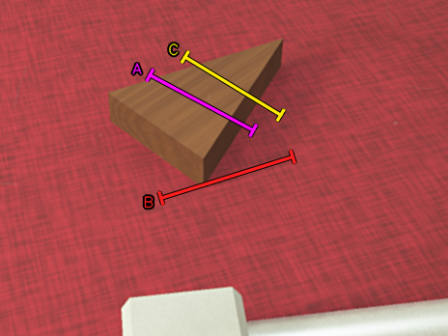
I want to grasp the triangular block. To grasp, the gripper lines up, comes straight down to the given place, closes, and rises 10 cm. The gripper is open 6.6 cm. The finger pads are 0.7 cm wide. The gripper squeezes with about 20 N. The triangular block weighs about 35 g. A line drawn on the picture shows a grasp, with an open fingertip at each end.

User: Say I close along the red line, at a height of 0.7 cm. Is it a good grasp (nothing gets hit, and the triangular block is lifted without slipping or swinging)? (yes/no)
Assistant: no
